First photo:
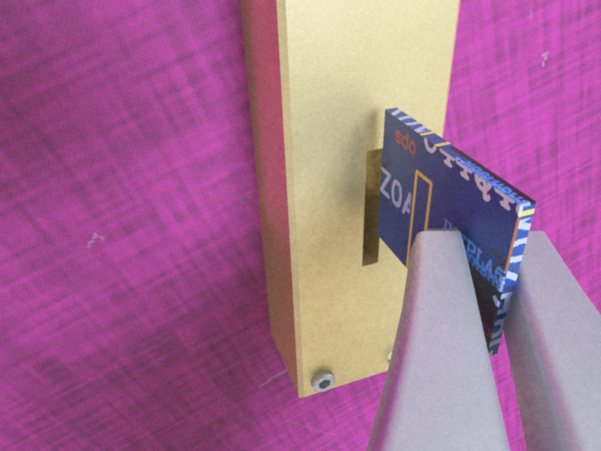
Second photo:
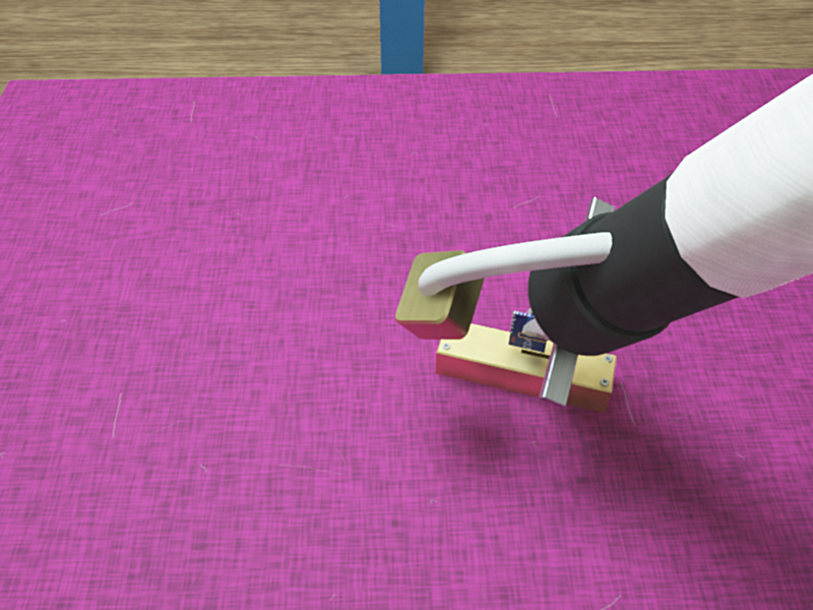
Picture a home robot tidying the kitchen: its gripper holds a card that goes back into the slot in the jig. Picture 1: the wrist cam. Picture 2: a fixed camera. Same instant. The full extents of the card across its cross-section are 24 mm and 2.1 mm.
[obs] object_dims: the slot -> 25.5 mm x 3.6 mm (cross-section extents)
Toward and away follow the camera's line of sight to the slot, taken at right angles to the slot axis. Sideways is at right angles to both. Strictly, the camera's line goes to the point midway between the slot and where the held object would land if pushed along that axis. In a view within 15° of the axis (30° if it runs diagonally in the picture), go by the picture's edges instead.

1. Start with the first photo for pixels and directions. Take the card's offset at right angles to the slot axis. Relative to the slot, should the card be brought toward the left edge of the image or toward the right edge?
It should be brought toward the left edge.
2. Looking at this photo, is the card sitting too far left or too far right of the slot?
It's sitting too far right.
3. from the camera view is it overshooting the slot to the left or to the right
to the right
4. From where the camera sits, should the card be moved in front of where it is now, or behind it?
behind
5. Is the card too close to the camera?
Yes.
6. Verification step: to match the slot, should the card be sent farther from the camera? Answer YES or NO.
YES
